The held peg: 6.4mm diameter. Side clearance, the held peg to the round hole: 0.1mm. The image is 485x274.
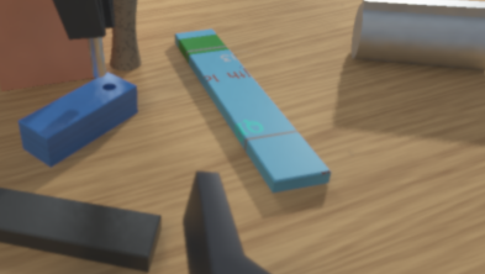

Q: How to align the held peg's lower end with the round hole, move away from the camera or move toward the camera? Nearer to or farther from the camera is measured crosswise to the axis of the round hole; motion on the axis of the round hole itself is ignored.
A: away

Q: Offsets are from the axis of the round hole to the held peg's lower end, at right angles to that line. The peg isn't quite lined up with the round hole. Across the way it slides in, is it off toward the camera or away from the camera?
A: toward

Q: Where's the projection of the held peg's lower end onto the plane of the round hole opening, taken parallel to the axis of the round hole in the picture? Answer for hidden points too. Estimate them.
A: (100, 90)

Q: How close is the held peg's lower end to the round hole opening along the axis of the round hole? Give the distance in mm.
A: 9.2 mm

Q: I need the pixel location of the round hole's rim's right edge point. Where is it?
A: (116, 86)

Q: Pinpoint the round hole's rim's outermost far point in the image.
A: (109, 83)

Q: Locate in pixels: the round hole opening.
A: (109, 86)

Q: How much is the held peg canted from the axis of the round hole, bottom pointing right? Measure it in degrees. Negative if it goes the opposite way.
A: 2.6

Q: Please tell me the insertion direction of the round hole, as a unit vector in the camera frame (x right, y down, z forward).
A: [0.04, 0.84, 0.54]

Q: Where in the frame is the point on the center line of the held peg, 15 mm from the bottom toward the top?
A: (95, 45)

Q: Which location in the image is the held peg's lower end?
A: (99, 73)

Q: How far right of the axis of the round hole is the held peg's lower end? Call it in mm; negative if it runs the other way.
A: -4.1

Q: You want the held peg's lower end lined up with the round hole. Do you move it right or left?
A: right

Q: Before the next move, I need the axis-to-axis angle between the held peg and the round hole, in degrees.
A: 6.2°
